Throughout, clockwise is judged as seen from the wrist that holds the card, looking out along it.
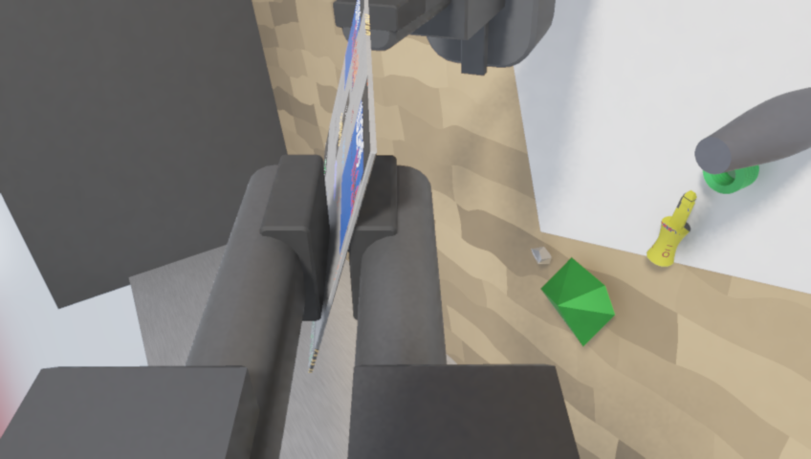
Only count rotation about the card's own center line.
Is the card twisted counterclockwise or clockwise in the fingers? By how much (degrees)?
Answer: Clockwise, 15.3°
